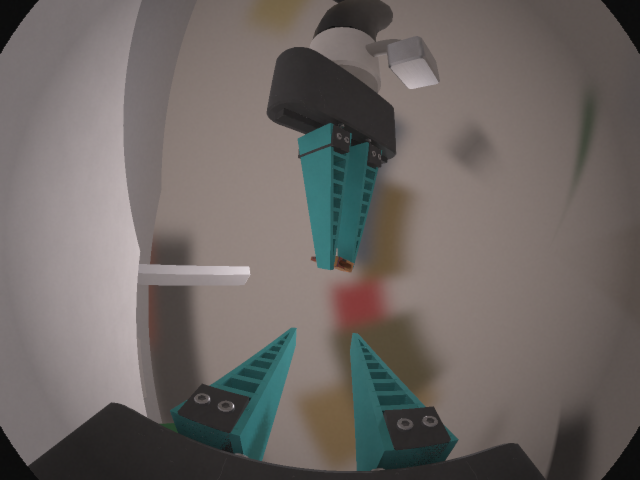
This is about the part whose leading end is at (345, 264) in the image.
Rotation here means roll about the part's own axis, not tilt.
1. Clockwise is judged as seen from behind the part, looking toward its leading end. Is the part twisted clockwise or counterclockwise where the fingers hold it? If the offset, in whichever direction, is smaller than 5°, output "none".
counterclockwise
